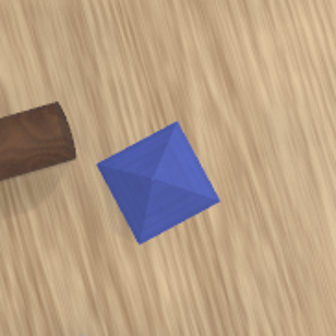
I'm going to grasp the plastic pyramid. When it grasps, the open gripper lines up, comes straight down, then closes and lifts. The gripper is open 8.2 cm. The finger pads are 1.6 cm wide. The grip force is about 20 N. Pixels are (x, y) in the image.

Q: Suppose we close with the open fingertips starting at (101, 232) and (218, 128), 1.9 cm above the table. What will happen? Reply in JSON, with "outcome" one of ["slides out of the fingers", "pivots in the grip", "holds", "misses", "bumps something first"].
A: {"outcome": "slides out of the fingers"}
